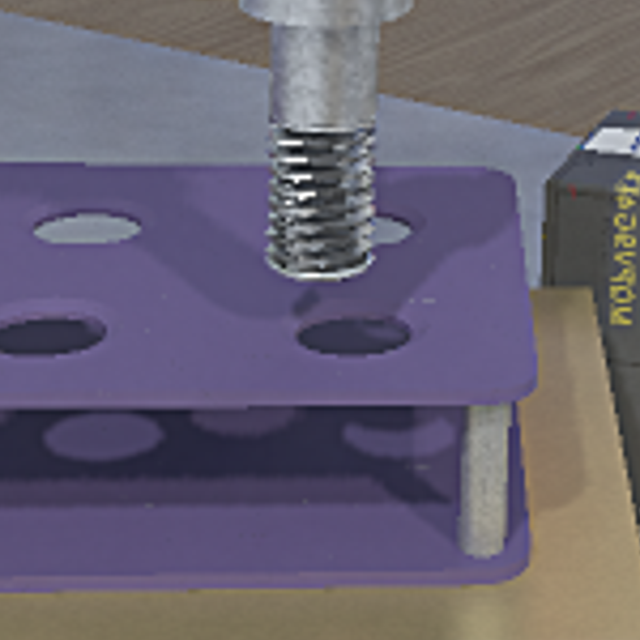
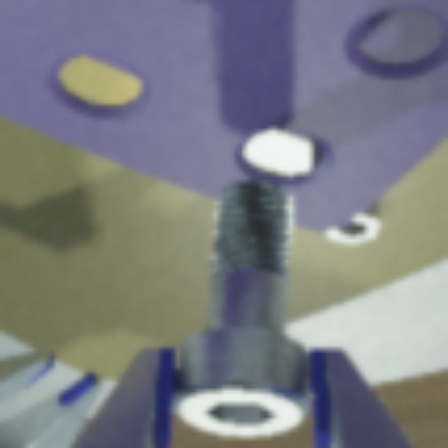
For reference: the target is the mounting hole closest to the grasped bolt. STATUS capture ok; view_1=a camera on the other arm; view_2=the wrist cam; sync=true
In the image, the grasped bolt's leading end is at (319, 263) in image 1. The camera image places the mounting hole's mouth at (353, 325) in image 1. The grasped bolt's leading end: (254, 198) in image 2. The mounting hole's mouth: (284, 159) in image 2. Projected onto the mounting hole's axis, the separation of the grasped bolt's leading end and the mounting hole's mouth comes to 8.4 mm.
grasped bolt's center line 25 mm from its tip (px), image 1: (324, 46)
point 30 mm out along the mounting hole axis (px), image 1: (360, 69)
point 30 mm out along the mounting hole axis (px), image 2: (278, 310)
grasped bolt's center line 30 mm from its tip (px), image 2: (244, 357)
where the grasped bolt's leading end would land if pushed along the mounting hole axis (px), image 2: (256, 159)
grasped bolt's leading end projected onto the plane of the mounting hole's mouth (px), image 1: (318, 334)
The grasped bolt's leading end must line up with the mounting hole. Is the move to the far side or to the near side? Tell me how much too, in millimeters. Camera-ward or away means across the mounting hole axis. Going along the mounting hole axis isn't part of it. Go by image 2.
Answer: 0 mm
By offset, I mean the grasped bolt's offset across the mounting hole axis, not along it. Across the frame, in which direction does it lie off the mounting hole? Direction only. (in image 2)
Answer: left
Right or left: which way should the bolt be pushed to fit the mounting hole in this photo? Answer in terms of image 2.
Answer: It should be pushed to the right.
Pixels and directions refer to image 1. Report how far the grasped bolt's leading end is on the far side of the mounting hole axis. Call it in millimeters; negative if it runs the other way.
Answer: -2
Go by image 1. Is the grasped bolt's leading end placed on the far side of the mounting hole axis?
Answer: no
